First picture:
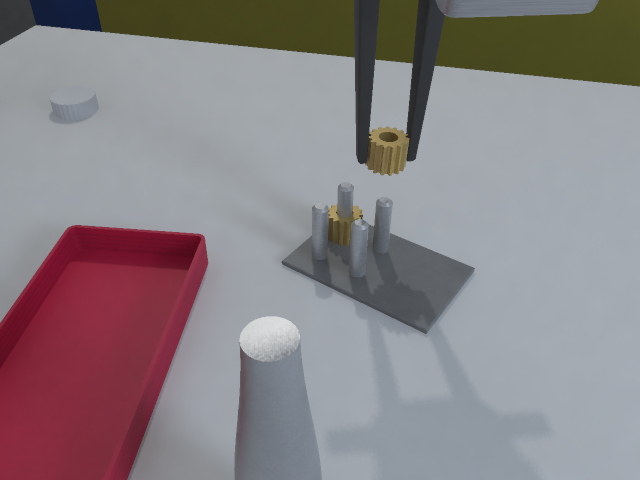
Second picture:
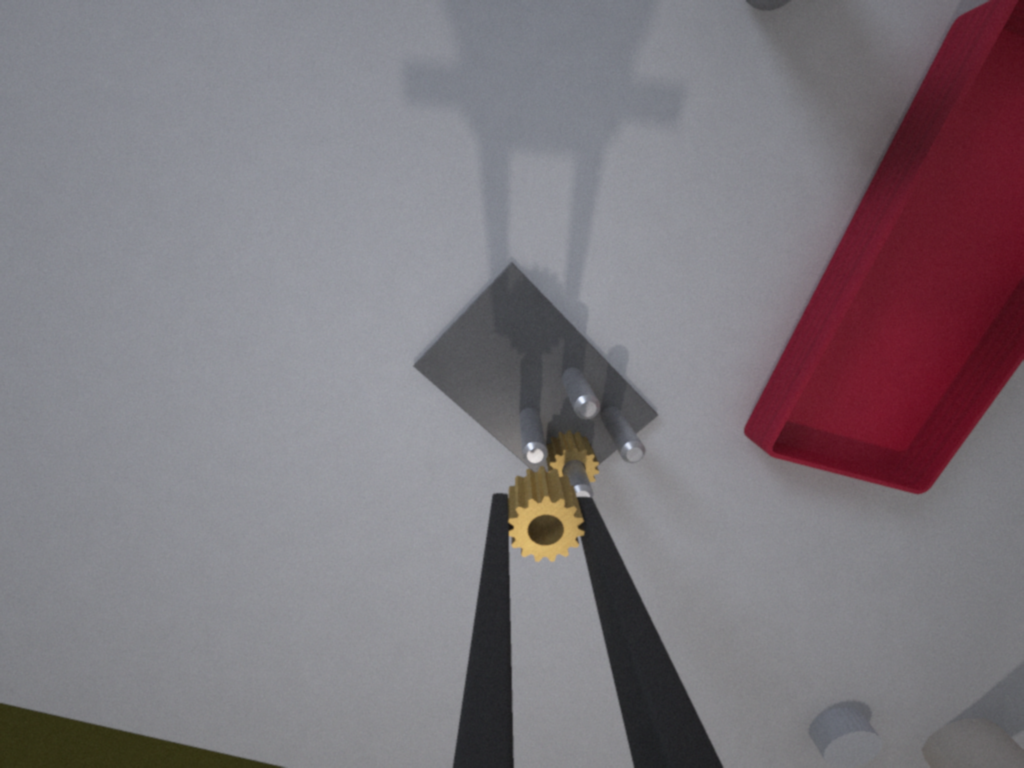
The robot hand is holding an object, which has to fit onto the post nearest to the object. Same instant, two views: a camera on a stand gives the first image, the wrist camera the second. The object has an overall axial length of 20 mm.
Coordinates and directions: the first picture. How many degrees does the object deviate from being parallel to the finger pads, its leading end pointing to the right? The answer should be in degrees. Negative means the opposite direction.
-1
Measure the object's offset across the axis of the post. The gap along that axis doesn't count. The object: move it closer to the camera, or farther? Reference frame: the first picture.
Closer
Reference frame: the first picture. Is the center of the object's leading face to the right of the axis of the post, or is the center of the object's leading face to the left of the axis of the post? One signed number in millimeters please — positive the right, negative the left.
-1.7
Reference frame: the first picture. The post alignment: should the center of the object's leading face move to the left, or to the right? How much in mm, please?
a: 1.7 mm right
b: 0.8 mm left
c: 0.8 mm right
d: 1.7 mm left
a
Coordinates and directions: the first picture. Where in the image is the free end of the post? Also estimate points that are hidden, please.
[384, 199]
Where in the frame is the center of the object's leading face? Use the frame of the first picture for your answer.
[385, 164]
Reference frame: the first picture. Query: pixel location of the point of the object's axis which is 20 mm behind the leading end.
[388, 137]
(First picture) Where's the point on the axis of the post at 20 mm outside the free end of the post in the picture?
[387, 173]
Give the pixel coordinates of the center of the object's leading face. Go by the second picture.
[541, 496]
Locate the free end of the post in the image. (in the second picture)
[535, 455]
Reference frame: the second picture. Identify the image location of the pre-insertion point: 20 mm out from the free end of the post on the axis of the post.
[538, 481]
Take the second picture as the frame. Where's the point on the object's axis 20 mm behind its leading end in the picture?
[545, 529]
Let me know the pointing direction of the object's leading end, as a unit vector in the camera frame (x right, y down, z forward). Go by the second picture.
[-0.01, -0.31, 0.95]
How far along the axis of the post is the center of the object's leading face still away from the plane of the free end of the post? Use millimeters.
24.8 mm
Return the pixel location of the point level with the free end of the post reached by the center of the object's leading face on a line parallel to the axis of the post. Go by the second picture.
[536, 463]
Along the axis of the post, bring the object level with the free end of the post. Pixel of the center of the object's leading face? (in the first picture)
[382, 196]
